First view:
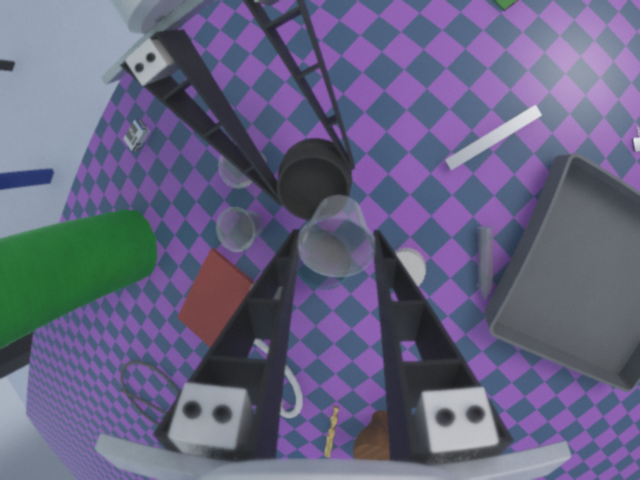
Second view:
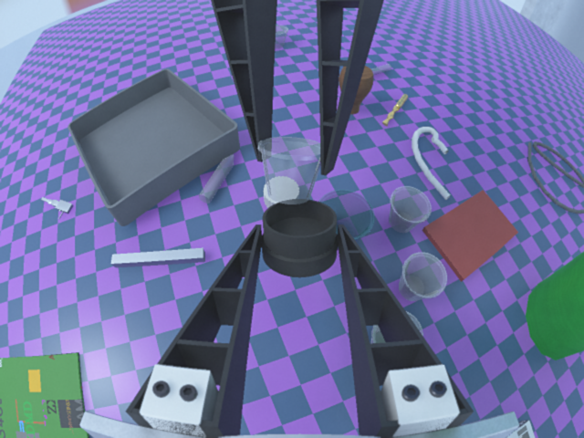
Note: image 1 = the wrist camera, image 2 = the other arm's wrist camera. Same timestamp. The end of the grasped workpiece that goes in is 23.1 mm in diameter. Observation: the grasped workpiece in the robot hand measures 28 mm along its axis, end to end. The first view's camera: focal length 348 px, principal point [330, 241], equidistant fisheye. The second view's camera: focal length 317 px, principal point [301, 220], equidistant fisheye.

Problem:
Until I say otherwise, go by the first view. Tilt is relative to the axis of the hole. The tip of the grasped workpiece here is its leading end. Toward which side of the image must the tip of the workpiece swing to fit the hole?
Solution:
Left

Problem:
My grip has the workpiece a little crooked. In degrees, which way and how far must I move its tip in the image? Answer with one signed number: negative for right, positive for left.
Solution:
3°

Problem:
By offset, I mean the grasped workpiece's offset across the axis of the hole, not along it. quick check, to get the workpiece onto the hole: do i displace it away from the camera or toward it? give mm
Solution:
toward the camera, 12 mm

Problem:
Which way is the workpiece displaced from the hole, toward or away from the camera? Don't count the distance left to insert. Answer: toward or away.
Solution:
away

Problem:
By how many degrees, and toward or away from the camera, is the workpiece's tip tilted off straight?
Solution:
5 degrees, toward the camera.

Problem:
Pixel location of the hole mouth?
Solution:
[313, 189]

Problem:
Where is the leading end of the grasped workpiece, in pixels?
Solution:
[339, 214]

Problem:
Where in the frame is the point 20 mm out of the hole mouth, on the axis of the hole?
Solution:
[310, 208]

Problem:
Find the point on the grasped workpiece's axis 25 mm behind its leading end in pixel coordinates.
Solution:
[336, 245]

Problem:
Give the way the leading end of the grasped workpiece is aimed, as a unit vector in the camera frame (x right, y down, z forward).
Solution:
[0.07, -0.63, 0.77]

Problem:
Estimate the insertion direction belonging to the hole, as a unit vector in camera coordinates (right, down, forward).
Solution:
[0.02, -0.57, 0.82]

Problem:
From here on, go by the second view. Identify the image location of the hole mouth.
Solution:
[299, 216]

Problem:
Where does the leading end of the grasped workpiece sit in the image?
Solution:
[289, 194]

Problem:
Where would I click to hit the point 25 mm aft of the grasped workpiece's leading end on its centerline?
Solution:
[292, 151]

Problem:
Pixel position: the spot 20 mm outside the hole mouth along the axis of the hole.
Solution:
[299, 180]

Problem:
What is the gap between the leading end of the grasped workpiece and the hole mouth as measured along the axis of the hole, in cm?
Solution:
0.3 cm

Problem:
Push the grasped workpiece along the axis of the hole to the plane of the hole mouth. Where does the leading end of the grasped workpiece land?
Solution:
[289, 199]

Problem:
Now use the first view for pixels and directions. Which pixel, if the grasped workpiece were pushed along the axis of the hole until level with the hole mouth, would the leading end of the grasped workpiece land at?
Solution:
[339, 211]
